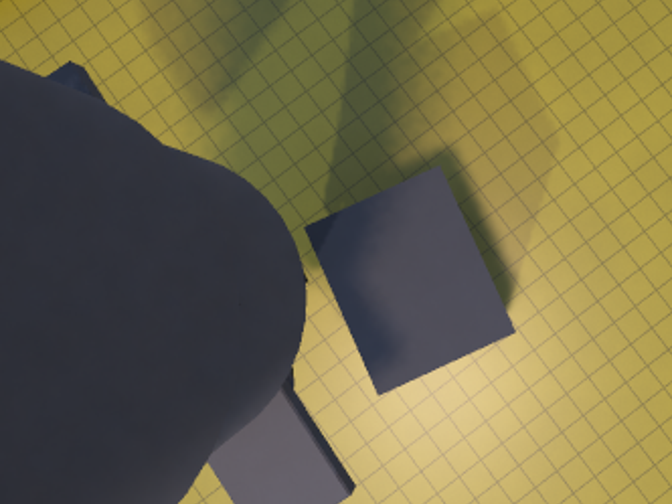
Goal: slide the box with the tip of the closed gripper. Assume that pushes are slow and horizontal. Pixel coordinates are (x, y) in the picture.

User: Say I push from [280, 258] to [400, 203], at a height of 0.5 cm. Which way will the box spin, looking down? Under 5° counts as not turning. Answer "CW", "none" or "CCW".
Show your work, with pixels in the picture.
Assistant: In the picture, it goes mostly right.
The center of mass is at [415, 275]. Projected to the push's height, it's at [419, 273].
The push's line passes above the center of mass.
Pushing right, above the center of mass, turns it clockwise.
Answer: CW
